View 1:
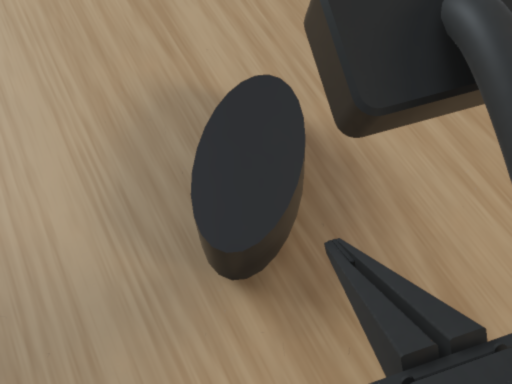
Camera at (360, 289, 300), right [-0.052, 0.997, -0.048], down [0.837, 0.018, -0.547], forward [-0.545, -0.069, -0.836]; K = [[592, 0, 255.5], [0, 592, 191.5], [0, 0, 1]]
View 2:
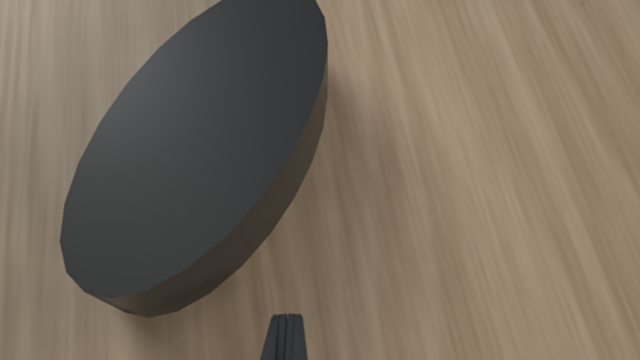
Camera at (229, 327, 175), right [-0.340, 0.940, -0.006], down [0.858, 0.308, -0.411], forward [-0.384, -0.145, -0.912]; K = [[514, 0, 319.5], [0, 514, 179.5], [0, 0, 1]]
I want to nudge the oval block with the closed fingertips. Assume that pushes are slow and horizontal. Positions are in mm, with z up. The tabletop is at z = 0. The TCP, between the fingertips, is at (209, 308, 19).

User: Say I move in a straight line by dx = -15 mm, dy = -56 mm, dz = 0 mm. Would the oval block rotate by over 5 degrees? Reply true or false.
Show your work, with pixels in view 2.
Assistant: The push goes from (287, 320) to (143, 216).
In view 2, it goes mostly left.
The center of mass is at (215, 142).
The push's line passes below the center of mass.
Pushing left, below the center of mass, turns it clockwise.
Answer: true

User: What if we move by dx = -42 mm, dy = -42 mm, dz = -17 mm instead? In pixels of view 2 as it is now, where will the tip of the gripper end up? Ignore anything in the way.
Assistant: (224, 178)
